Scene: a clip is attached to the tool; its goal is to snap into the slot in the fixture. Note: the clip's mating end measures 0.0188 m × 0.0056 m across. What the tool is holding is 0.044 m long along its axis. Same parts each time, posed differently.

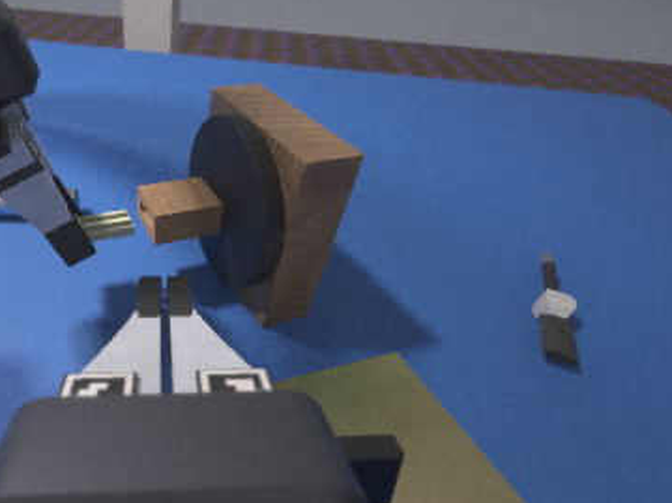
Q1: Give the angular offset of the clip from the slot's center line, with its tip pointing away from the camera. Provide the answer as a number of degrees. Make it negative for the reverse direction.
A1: 0
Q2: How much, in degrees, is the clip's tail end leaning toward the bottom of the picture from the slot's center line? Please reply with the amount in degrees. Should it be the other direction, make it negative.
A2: -1
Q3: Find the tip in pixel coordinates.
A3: (130, 222)
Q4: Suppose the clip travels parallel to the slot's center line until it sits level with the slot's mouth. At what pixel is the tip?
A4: (148, 219)
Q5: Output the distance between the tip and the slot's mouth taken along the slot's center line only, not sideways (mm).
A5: 10

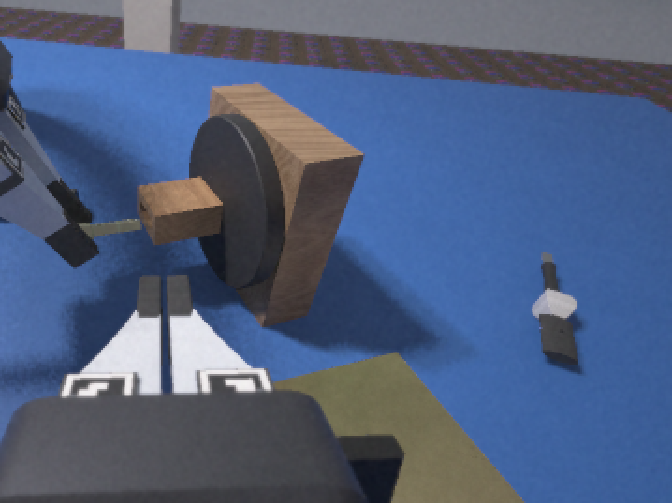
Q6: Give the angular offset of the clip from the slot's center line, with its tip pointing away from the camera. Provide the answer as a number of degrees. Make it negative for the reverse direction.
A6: 2
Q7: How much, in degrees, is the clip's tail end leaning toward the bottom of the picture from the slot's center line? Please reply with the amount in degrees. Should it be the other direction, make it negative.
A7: -2
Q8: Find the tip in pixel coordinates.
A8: (136, 224)
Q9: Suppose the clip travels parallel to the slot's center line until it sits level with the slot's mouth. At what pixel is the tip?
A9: (146, 222)
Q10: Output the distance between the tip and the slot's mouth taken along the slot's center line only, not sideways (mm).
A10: 6
